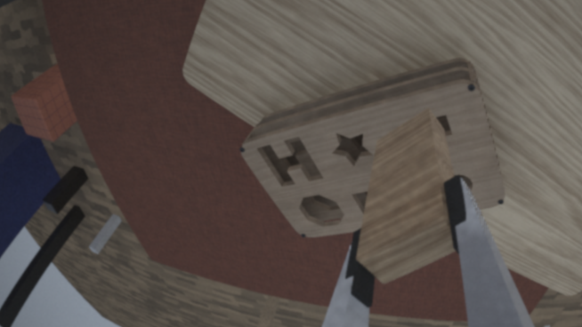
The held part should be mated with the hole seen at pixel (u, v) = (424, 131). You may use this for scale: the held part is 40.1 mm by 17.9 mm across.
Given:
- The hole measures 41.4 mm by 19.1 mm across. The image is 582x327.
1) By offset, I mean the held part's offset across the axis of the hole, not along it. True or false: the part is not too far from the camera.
True

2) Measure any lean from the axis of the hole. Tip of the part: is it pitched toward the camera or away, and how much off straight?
Away, 10°

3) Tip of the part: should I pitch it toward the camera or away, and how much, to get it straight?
Toward, 10°

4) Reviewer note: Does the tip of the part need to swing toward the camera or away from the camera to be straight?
The tip needs to swing 10° toward the camera.

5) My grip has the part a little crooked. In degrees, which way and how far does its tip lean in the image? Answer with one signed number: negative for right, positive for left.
4°

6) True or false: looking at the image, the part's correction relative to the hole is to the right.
True

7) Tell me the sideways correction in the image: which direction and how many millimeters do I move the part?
Right, 9.8 mm

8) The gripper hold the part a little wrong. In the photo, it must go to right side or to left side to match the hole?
Right side

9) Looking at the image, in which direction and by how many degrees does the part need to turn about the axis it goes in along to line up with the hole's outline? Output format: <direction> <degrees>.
clockwise 16
